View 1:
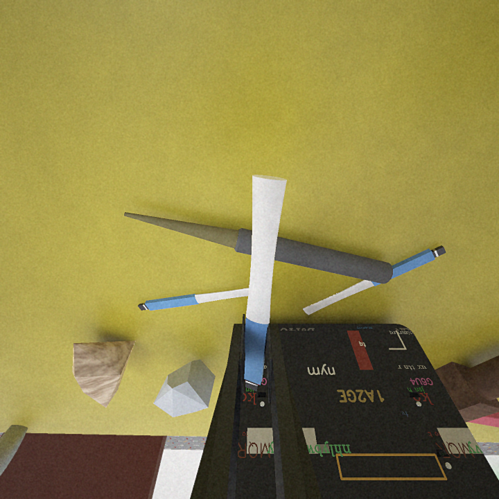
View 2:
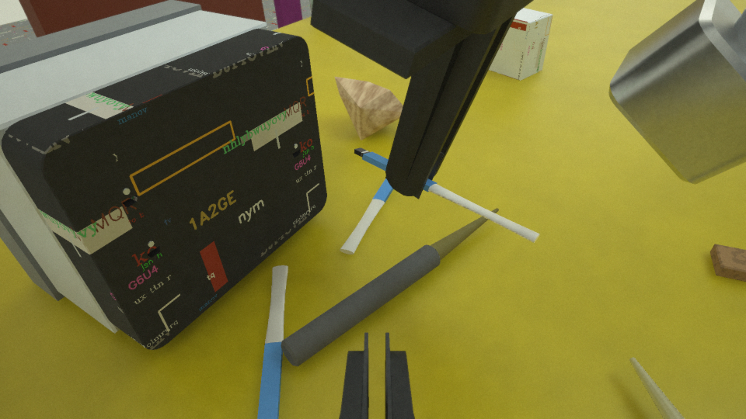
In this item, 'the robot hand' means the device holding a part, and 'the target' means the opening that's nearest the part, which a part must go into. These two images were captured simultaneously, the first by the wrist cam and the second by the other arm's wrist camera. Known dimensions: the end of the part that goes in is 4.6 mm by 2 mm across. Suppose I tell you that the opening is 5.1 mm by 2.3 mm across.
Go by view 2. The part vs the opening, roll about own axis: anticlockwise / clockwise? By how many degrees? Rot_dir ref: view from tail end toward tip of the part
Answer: clockwise, 19 deg
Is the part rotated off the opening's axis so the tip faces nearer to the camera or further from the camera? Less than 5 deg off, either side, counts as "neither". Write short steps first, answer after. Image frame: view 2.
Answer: If it were straight, the part would be seen about 59° from end-on
It's seen about 61° from end-on
Its tail end leans 61 - 59 = 2° further from the camera, so its tip points nearer to the camera
Final answer: neither
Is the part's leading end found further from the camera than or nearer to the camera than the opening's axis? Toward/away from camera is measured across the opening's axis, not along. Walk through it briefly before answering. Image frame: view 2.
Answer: View 2: tip at (356, 150), opening at (296, 153)
View 1: tip at (252, 386), opening at (262, 394)
Let g be the gap along the axis, d the offset away from view 2's camera, and s the offset downward in view 2
s ≈ -9.2 mm
In view 2 it looks 22.4 mm out along the axis: 0.79 g + 0.62 d + 0.02 s = 22.4
In view 1 it looks -3.9 mm across the axis (right is positive): -0.82 d + 0.57 s = -3.9
Solving: g = 29.9 mm, d = -1.6 mm
Final answer: nearer
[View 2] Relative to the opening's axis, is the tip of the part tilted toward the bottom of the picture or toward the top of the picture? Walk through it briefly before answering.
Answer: Tip at (356, 150)
50 mm back along its center line: (465, 203)
If it were straight, that would be at (471, 186)
The difference has a component of 18.2 px toward the bottom of the picture
At about 2.78 px/mm, that's 18.2 / 2.78 = 6.5 mm
Its tail end leans asin(6.5 / 50) = 7° that way, so its tip points toward the top of the picture
Final answer: up
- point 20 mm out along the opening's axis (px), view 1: (262, 375)
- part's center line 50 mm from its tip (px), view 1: (260, 282)
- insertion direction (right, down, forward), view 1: [0.00, 0.78, 0.62]
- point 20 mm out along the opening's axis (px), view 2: (332, 166)
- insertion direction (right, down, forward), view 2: [-0.84, -0.32, 0.44]
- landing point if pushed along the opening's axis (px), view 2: (300, 132)
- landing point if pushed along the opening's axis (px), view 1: (252, 414)
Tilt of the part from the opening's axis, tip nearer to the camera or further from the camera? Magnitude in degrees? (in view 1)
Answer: nearer, 7 deg
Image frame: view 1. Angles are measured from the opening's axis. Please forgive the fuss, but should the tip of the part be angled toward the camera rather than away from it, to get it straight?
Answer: No
